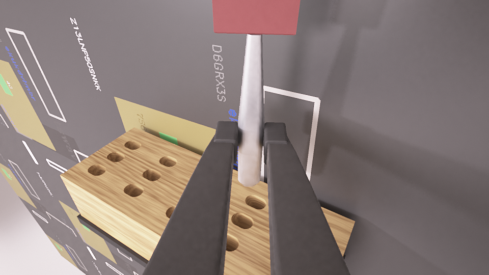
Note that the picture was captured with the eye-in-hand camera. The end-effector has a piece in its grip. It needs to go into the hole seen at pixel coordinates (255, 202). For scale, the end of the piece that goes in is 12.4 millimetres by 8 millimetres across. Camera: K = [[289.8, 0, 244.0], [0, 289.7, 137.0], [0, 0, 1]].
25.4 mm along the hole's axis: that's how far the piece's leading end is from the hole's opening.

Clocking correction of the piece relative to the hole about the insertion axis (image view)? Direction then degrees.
CW 29 deg

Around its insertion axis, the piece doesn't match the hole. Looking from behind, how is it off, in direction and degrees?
Counter-clockwise by 29°

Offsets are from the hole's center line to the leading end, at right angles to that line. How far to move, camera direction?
8.2 mm away from the camera.

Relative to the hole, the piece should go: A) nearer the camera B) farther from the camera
B

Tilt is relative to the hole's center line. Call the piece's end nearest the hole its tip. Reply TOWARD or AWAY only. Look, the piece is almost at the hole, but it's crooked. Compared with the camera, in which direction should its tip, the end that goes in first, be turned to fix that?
TOWARD

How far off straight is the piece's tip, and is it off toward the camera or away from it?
3°, away from the camera

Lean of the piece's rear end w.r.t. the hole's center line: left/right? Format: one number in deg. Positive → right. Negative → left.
1

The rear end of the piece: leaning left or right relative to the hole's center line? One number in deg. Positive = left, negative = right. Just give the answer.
-1
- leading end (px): [249, 183]
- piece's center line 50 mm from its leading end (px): [251, 109]
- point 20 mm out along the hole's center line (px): [256, 179]
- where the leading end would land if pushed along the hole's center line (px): [248, 212]
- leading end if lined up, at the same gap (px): [256, 173]
